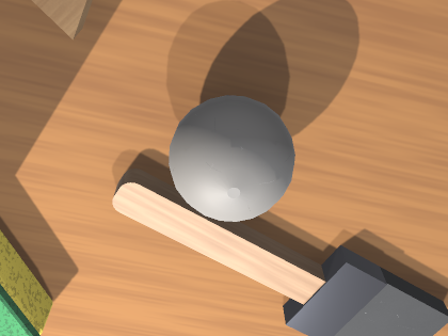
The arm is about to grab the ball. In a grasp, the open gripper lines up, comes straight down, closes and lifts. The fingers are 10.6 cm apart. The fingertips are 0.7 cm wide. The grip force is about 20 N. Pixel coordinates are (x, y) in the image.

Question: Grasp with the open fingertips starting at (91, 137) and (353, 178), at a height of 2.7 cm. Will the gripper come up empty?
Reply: No.
